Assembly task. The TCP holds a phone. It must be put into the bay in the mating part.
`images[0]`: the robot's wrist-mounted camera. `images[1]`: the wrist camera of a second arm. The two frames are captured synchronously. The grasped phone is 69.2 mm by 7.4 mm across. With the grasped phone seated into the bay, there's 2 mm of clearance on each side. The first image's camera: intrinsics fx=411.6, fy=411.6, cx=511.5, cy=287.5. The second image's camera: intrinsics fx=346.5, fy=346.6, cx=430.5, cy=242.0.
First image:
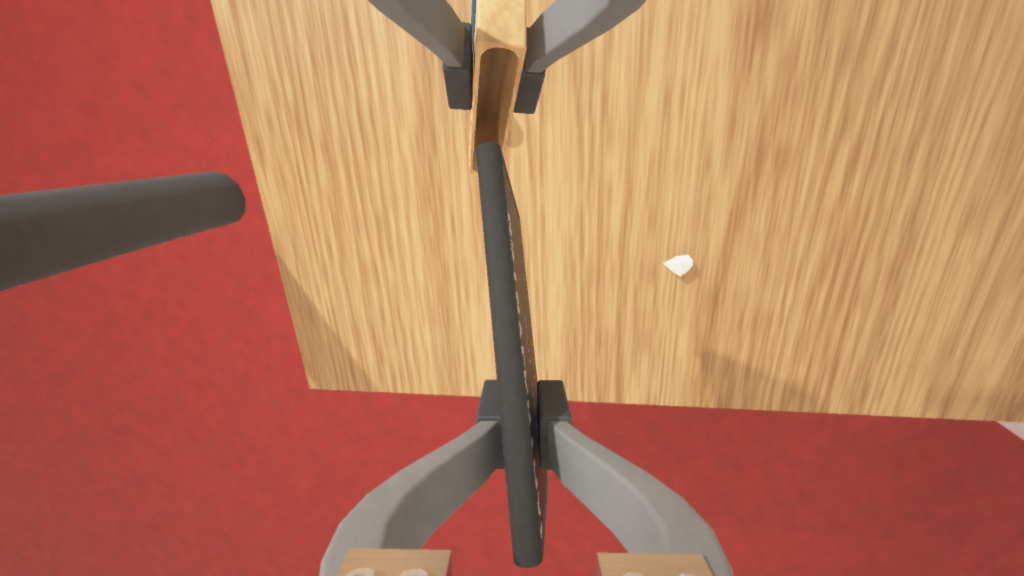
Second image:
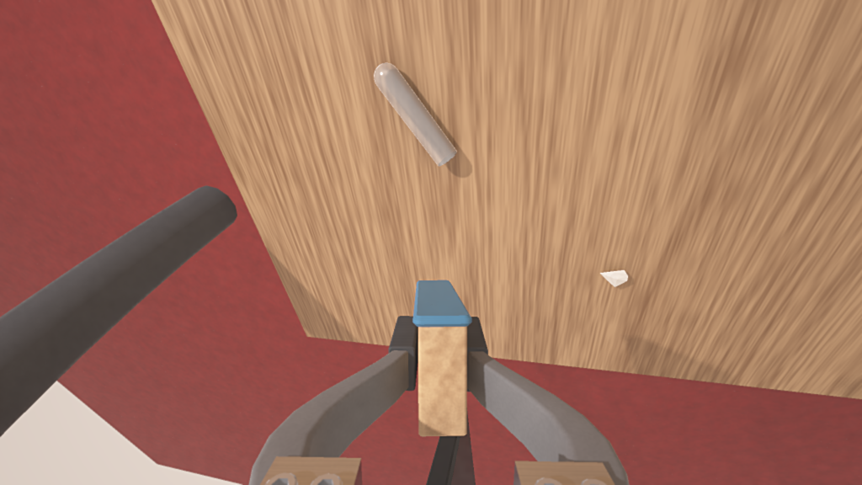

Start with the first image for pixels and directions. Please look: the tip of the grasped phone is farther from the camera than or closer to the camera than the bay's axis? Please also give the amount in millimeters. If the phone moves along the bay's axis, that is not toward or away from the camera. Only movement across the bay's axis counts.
3.4 mm farther
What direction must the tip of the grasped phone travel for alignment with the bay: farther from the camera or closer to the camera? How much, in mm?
3.4 mm closer
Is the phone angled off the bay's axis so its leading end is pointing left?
yes
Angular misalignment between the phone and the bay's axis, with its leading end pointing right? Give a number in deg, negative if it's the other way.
-6
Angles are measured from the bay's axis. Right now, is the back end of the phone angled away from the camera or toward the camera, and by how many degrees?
Away from the camera, 3 degrees
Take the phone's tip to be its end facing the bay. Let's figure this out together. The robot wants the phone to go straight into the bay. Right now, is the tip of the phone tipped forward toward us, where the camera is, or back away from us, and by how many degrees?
Forward toward us, 3 degrees.
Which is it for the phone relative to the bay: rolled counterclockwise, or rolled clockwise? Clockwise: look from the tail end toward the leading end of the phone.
counterclockwise
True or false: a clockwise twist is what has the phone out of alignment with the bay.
False
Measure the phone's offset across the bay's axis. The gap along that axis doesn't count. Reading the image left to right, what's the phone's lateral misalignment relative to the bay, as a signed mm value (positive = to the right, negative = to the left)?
+4.4 mm
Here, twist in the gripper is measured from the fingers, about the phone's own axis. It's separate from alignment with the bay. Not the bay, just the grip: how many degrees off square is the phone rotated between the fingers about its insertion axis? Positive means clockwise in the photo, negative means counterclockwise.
-5°
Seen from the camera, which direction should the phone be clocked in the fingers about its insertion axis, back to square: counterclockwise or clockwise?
clockwise
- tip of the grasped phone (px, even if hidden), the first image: (502, 188)
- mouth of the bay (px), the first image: (491, 125)
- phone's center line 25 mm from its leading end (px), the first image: (508, 255)
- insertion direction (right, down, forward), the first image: [0.01, -0.98, 0.22]
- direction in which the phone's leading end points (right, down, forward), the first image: [-0.10, -0.98, 0.16]
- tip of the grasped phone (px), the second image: (448, 434)
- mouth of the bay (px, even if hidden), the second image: (437, 381)
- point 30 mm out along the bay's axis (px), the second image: (437, 454)
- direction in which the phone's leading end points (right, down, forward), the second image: [-0.11, -0.99, -0.07]
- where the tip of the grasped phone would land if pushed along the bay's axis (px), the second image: (448, 378)
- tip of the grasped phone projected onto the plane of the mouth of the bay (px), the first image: (502, 131)
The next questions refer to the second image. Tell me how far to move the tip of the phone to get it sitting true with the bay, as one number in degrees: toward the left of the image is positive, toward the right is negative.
-6°
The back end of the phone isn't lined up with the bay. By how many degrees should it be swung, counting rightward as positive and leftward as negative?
-6°
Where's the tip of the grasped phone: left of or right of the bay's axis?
right
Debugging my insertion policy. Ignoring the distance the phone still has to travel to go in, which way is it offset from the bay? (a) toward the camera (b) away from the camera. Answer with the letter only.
b
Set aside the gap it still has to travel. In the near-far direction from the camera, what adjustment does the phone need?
Move it nearer the camera.
